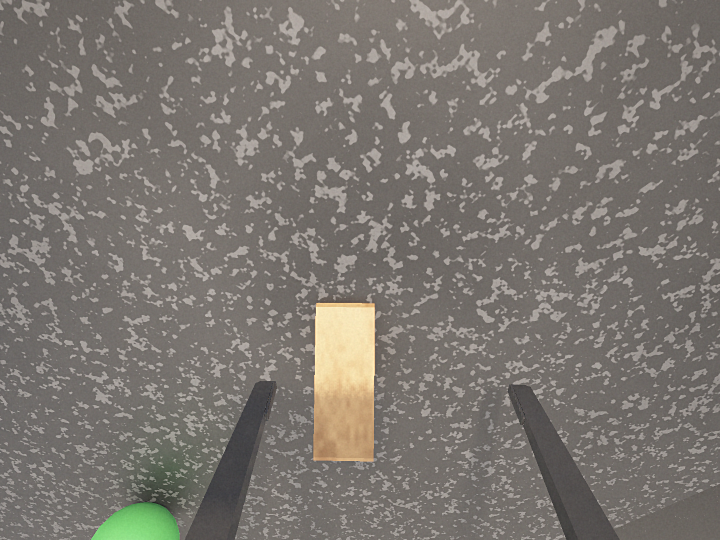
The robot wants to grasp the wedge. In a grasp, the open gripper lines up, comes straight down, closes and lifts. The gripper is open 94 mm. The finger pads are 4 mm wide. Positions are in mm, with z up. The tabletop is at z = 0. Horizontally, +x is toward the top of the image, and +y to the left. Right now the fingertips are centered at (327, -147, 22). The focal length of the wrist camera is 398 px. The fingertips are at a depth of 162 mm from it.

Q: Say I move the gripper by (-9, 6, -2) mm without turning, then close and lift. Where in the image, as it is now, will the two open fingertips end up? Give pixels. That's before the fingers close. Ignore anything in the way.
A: (265, 396) and (488, 399)

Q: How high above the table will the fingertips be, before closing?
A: 20 mm

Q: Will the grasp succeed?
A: Yes.
